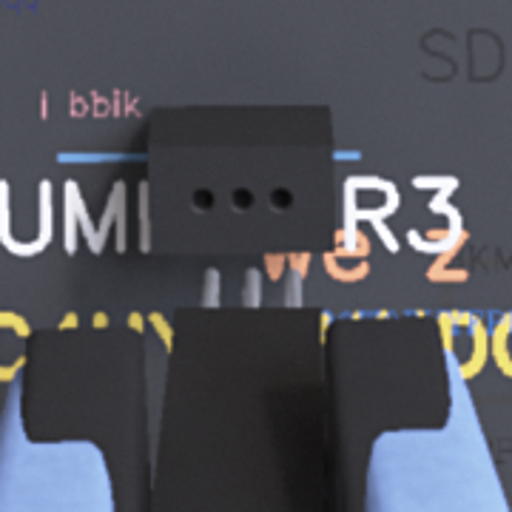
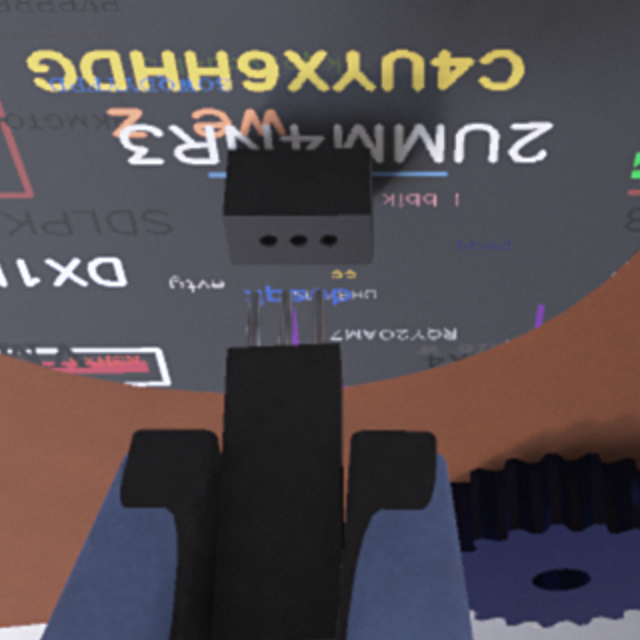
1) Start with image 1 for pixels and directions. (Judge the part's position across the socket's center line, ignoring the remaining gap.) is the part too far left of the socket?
no
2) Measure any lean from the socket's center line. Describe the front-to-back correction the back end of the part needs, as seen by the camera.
Leaning toward the camera
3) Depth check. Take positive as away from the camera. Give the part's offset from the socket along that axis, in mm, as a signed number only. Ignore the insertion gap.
+1.9
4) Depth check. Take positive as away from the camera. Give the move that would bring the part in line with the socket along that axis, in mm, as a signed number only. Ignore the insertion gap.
-1.9
